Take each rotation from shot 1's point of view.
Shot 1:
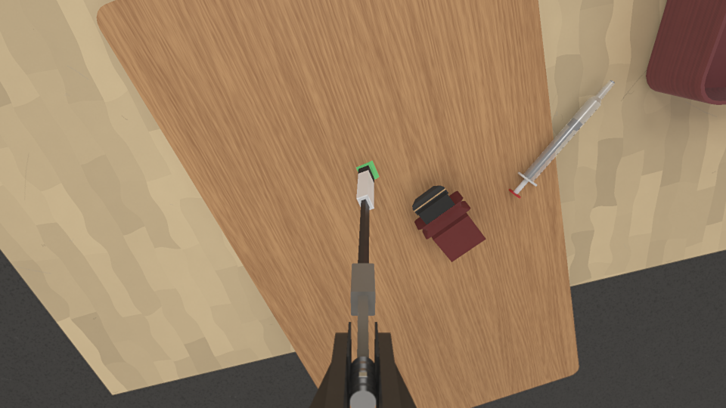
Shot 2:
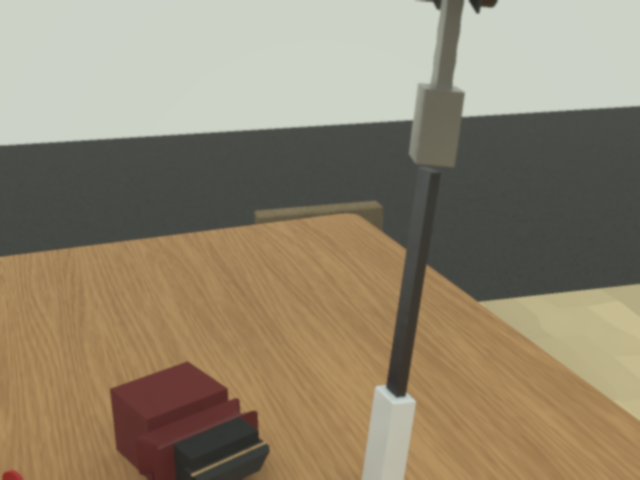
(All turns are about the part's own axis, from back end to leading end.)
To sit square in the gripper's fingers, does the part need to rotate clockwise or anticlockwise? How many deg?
0 degrees
